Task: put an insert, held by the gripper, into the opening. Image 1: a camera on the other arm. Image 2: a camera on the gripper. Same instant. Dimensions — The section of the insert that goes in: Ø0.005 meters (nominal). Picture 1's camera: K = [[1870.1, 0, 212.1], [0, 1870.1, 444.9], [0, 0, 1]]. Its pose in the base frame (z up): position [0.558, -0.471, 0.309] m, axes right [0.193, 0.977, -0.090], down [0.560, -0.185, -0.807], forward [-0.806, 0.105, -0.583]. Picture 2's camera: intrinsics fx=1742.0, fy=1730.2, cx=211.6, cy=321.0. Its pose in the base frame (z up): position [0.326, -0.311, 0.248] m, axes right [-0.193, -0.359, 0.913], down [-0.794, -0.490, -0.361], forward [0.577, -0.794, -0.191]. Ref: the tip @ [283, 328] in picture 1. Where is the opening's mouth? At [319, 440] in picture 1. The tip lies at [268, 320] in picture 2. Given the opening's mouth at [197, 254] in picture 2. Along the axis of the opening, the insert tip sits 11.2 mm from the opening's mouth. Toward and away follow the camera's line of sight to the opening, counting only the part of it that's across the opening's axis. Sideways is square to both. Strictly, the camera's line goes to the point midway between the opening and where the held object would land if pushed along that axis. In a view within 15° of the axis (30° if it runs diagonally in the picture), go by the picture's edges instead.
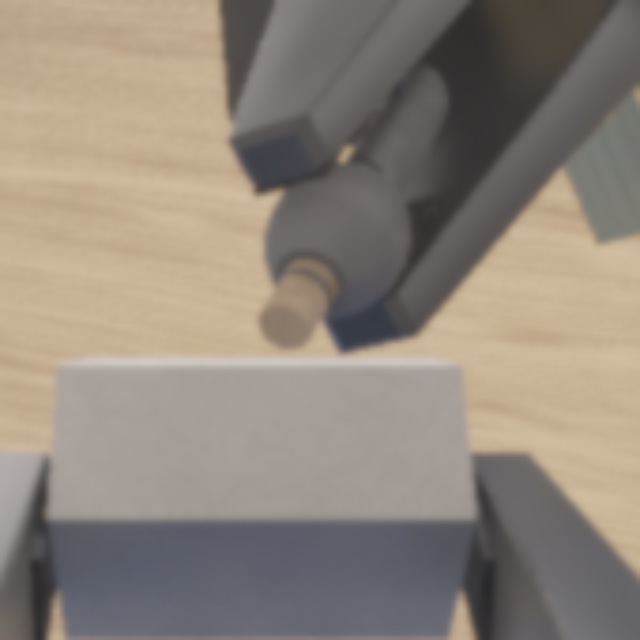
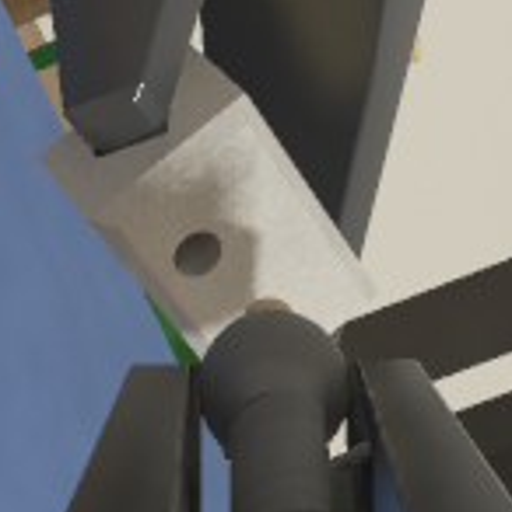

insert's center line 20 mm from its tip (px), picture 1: [352, 213]
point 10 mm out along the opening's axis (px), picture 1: [316, 345]
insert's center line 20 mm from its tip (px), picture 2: [275, 412]
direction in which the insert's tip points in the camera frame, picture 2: [0.00, -0.40, 0.92]
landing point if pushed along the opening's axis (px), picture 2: [219, 265]
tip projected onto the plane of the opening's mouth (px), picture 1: [286, 433]
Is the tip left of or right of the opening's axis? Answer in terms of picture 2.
right
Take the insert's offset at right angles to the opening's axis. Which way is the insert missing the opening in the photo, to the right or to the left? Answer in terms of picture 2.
It's missing it to the right.
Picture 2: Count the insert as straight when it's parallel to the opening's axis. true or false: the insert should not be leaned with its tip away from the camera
true
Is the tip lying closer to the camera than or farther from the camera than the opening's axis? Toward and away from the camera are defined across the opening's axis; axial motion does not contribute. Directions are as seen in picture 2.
farther
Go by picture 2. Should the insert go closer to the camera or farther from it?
Closer
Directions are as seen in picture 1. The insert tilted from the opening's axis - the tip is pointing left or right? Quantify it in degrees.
20 deg left
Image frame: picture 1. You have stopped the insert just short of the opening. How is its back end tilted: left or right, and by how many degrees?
Right, 20°
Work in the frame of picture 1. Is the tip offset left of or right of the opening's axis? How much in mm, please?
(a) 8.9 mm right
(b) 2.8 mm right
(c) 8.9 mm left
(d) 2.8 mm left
d
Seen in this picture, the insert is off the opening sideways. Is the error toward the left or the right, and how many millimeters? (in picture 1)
Toward the left, 2.8 mm
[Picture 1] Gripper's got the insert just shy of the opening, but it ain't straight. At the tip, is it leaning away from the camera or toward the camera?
Toward
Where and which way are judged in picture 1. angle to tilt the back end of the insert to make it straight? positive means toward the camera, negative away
+18°
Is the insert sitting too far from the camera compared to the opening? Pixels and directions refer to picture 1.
No
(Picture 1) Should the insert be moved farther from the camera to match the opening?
Yes
